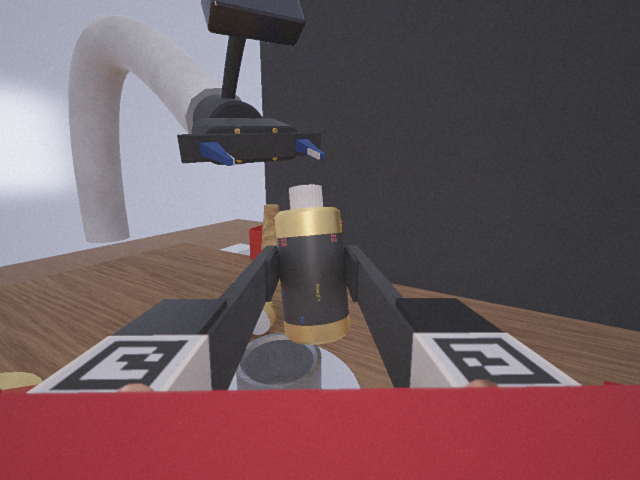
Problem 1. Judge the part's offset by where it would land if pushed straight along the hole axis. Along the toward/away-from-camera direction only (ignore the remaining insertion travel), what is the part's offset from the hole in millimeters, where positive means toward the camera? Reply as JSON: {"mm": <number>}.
{"mm": 3.1}
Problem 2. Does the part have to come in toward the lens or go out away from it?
out
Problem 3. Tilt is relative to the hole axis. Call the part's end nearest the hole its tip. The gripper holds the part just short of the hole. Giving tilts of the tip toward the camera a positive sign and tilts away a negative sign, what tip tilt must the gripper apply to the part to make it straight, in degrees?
-14°
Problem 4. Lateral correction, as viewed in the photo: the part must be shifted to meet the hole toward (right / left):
Left
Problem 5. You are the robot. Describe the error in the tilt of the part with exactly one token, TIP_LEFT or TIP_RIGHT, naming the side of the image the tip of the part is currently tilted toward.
TIP_RIGHT
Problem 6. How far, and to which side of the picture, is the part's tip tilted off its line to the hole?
4° to the right
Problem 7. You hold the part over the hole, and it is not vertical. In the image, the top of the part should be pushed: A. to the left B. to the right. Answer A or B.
B
